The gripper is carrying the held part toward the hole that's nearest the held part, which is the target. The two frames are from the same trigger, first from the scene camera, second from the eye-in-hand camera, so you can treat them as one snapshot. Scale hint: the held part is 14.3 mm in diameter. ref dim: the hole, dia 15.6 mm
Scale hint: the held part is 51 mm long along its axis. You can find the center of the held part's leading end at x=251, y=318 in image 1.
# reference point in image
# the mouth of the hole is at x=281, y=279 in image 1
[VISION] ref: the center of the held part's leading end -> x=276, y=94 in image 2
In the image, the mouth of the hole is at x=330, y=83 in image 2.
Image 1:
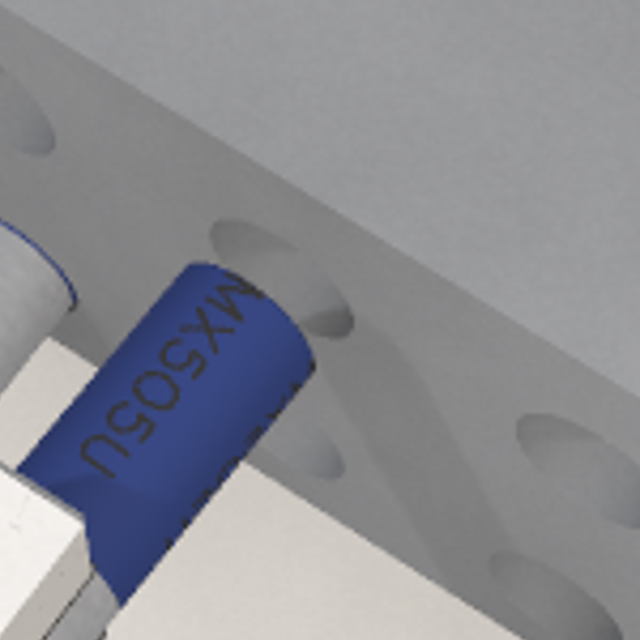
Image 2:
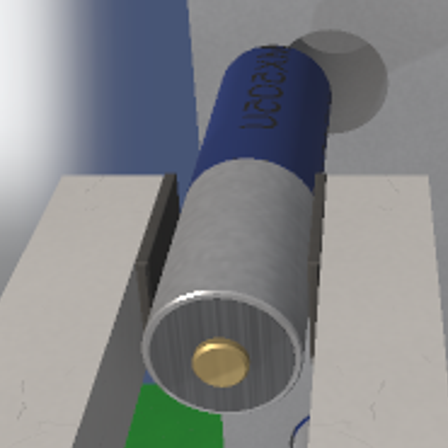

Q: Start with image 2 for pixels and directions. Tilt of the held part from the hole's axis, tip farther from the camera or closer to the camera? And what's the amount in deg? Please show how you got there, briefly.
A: Tip at x=276, y=94
50 mm back along its center line: x=222, y=357
If it were straight, that would be at x=232, y=342
The difference has a component of 16.4 px farther from the camera
At about 9.01 px/mm, that's 16.4 / 9.01 = 1.8 mm
Its rear end leans asin(1.8 / 50) = 2° that way, so its tip points closer to the camera
Answer: 2 degrees closer
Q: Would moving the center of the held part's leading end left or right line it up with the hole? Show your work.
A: Tip at x=276, y=94, hole at x=330, y=83
Gap along the axis ≈ 7.3 mm
Pushed straight in, it lands at x=280, y=70
Its miss has a component of 51.6 px left
Scale that way ≈ 7.43 px/mm
Offset = 51.6 / 7.43 = 6.9 mm
Answer: right
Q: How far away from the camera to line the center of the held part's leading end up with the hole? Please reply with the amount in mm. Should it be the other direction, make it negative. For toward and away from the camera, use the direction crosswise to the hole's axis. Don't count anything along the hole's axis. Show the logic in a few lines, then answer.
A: Image 2: tip at x=276, y=94, hole at x=330, y=83
Image 1: tip at x=251, y=318, hole at x=281, y=279
Let g be the gap along the axis, d the offset away from image 2's camera, and s the offset to the right in image 2
s ≈ -7.0 mm
In image 2 it looks 2.0 mm out along the axis: 0.43 g + 0.9 d + 0.05 s = 2.0
In image 1 it looks 4.2 mm out along the axis: 0.93 g + 0.05 d + 0.37 s = 4.2
Solving: g = 7.3 mm, d = -0.9 mm
Answer: 0.9
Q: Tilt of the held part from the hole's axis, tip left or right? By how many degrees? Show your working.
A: Tip at x=276, y=94
50 mm back along its center line: x=222, y=357
If it were straight, that would be at x=232, y=342
The difference has a component of 8.7 px left
At about 11.47 px/mm, that's 8.7 / 11.47 = 0.8 mm
Its rear end leans asin(0.8 / 50) = 1° that way, so its tip points right
Answer: 1 degree right
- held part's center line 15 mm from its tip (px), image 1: x=144, y=447
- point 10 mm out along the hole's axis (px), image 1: x=216, y=364
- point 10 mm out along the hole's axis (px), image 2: x=328, y=116
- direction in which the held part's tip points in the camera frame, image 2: [0.02, -0.49, 0.87]
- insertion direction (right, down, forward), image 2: [0.00, -0.46, 0.89]
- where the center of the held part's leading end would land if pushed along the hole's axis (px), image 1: x=299, y=255
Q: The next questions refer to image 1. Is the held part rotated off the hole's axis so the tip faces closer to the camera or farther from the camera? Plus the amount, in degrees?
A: 1 degree farther
